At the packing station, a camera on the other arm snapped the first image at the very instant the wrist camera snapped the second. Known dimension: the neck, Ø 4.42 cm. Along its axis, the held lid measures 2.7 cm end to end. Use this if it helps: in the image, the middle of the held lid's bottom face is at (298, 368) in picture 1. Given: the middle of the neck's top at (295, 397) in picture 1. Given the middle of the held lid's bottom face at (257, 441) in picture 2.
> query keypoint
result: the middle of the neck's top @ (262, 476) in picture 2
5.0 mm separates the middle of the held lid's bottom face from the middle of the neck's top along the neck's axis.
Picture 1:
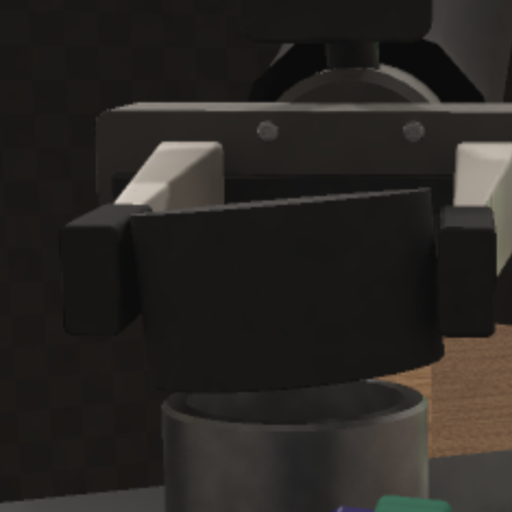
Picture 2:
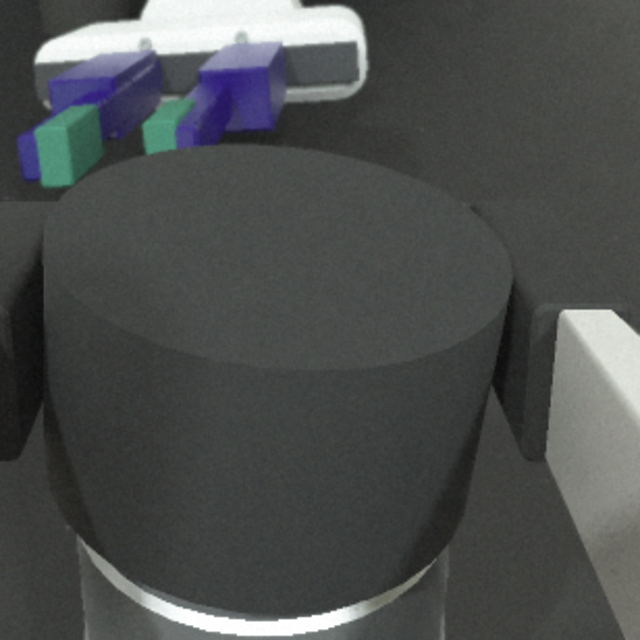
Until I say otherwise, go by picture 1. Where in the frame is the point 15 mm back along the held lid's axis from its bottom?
(289, 278)
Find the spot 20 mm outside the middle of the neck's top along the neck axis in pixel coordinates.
(293, 278)
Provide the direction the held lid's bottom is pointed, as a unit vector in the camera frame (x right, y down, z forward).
[0.08, 0.98, 0.17]
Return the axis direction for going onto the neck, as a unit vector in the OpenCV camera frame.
[0.00, 0.98, 0.21]
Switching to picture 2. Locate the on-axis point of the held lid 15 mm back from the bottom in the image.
(268, 332)
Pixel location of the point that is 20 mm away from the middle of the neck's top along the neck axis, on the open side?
(261, 328)
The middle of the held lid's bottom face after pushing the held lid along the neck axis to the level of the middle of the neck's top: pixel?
(257, 476)
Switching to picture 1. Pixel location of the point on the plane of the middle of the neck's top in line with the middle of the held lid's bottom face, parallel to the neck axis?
(299, 397)
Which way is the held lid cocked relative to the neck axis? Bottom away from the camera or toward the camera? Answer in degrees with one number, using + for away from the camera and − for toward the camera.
-3
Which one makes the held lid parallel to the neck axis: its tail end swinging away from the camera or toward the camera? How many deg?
3° toward
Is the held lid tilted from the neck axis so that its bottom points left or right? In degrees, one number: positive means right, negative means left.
5
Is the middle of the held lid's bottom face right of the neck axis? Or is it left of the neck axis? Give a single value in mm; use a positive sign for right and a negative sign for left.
0.6
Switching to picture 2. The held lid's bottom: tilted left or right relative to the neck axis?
Left
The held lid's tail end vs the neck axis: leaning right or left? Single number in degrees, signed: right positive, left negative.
5
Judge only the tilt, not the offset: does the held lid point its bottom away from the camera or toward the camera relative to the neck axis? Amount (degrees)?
2° away
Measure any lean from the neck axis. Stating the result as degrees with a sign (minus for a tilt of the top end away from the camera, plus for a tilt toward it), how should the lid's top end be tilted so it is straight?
-2°
